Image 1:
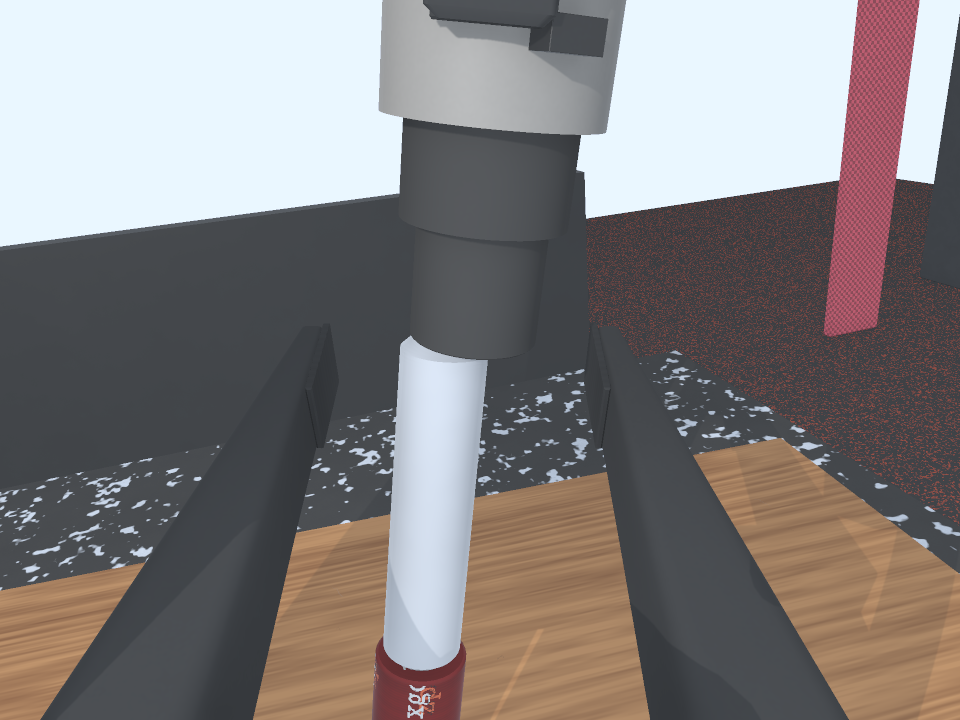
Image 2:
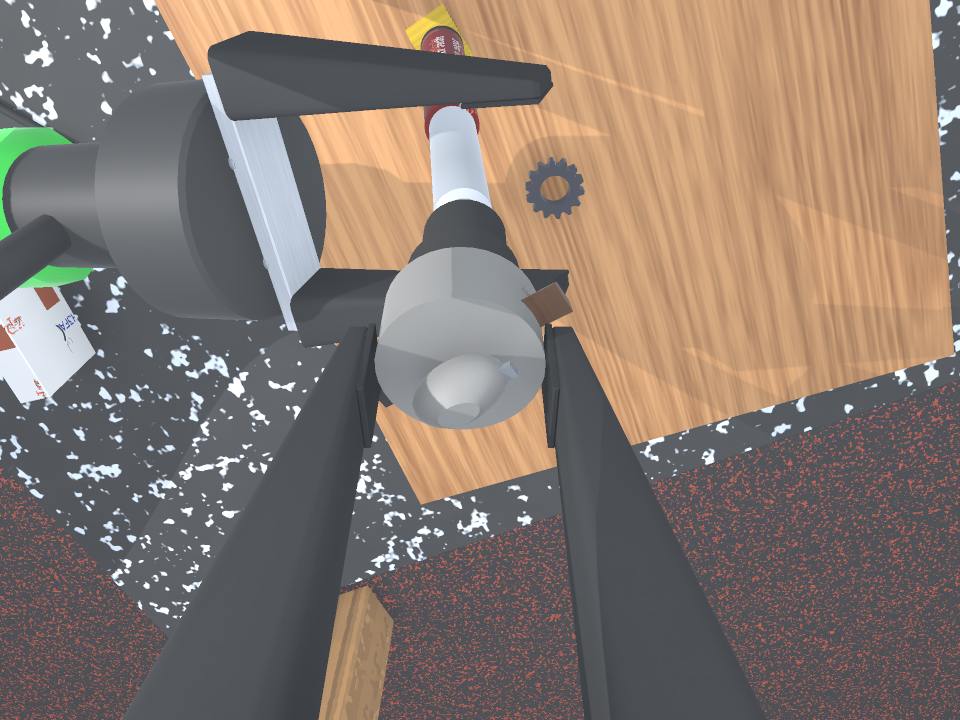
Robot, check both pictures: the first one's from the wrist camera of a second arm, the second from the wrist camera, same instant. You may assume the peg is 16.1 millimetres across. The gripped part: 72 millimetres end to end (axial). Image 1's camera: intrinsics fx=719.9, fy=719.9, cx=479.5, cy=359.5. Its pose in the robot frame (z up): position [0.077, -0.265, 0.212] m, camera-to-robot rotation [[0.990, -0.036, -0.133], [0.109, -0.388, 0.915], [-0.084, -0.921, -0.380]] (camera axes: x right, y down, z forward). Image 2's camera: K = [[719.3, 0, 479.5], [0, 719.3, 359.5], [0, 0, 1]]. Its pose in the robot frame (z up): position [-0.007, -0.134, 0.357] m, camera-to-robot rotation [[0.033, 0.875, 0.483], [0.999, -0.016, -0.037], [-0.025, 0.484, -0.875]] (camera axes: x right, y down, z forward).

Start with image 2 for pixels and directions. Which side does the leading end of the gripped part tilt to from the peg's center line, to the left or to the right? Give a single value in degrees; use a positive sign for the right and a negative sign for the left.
4
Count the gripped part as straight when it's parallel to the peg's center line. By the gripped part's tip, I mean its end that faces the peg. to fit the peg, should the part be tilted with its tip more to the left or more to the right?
left
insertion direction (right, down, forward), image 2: [-0.08, -0.62, 0.78]
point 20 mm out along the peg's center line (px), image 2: [468, 255]
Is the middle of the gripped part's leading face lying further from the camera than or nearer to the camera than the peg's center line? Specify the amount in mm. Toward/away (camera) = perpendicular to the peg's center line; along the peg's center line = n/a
further, 4.9 mm
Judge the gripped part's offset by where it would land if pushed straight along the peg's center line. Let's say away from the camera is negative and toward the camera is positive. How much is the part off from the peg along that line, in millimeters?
-4.9 mm
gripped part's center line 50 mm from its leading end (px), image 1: [500, 32]
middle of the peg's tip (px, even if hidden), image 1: [445, 338]
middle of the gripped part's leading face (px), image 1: [472, 336]
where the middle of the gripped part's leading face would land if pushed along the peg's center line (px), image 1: [472, 341]
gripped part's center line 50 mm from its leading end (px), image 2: [460, 348]
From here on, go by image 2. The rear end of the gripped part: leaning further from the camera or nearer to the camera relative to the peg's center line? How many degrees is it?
0 degrees
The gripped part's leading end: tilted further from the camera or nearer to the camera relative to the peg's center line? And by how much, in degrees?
0 degrees
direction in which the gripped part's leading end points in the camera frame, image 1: [-0.09, 0.92, 0.38]
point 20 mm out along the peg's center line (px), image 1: [454, 227]
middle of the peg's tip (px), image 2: [463, 218]
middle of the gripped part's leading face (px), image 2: [464, 236]
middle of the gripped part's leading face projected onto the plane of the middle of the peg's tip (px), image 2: [464, 234]
